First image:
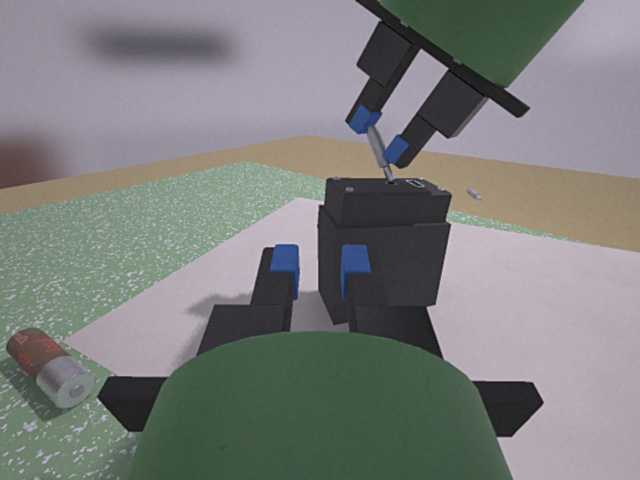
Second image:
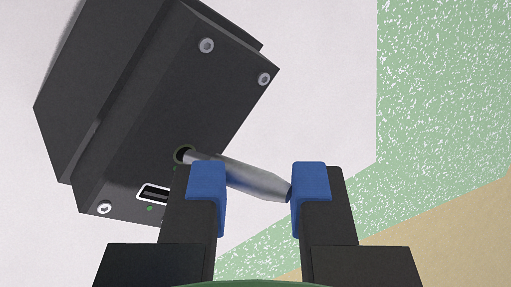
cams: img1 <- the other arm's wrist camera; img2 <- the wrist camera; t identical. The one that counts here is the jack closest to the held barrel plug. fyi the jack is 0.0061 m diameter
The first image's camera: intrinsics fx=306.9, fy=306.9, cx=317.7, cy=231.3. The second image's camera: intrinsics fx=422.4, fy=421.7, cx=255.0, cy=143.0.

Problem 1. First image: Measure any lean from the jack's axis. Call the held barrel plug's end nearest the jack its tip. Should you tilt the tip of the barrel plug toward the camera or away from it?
away
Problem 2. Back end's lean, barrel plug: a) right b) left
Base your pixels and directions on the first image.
b
